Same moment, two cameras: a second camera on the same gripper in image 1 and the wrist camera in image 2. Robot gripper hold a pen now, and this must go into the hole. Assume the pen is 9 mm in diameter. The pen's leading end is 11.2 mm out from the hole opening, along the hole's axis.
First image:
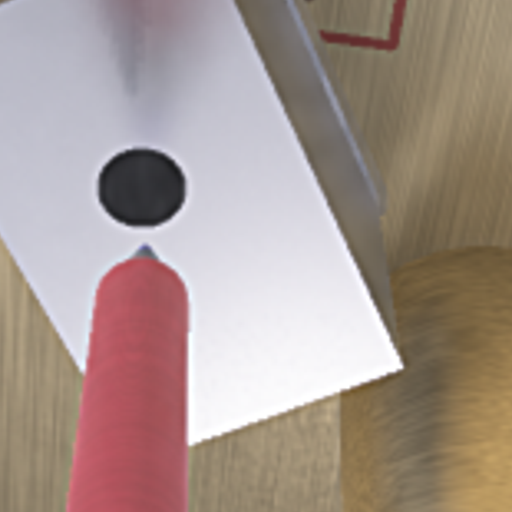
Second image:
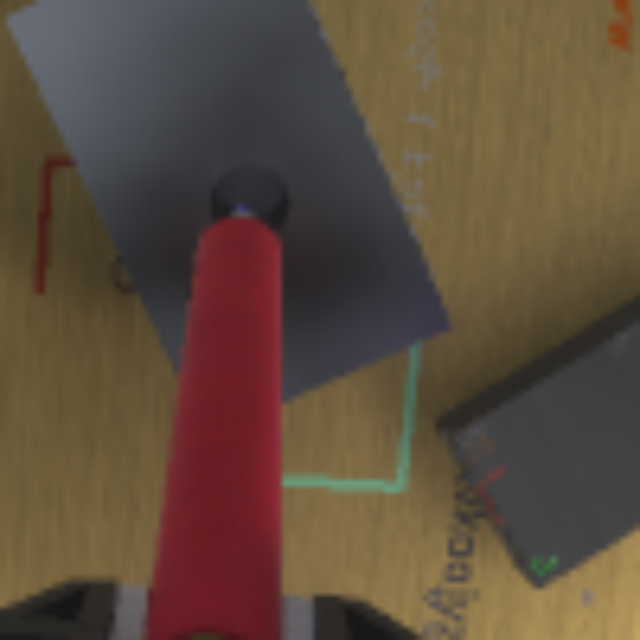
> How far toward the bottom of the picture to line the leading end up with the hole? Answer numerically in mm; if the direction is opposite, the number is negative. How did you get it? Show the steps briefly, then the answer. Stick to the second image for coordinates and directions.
Leading end at (242, 209), hole at (249, 202)
Gap along the axis ≈ 11.2 mm
Pushed straight in, it lands at (244, 198)
Its miss has a component of 4.2 px toward the top of the picture
Scale that way ≈ 8.11 px/mm
Offset = 4.2 / 8.11 = 0.5 mm
Answer: +0.5
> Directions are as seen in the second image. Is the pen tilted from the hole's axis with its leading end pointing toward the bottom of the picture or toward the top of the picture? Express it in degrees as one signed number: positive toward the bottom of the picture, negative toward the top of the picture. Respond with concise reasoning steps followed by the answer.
Leading end at (242, 209)
50 mm back along its center line: (229, 396)
If it were straight, that would be at (231, 281)
The difference has a component of 117.4 px toward the bottom of the picture
At about 11.46 px/mm, that's 117.4 / 11.46 = 10.2 mm
Its tail end leans asin(10.2 / 50) = 12° that way, so its leading end points toward the top of the picture
Answer: -12
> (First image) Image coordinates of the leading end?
(145, 248)
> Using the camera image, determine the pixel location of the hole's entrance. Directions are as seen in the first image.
(141, 188)
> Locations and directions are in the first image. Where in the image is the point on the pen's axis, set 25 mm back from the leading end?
(139, 341)
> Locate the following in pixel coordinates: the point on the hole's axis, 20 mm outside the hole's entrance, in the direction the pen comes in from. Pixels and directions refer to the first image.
(136, 290)
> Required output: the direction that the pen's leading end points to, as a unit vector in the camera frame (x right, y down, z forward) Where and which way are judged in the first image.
[0.03, -0.46, 0.89]
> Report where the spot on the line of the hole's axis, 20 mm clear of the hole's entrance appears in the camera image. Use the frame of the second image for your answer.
(247, 224)
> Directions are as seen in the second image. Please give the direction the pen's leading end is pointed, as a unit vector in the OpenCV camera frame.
[0.03, -0.46, 0.89]
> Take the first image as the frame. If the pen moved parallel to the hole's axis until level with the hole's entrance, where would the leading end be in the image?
(148, 193)
